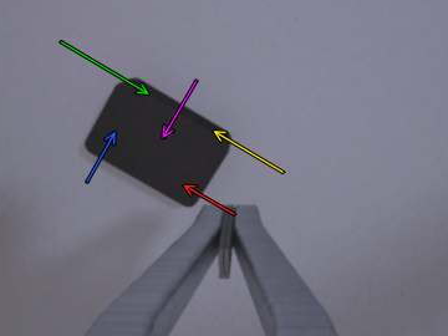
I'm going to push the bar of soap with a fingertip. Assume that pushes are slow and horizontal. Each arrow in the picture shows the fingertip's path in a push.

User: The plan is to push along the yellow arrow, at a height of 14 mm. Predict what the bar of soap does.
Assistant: It slides, and turns counterclockwise by about 15° (seen from above).
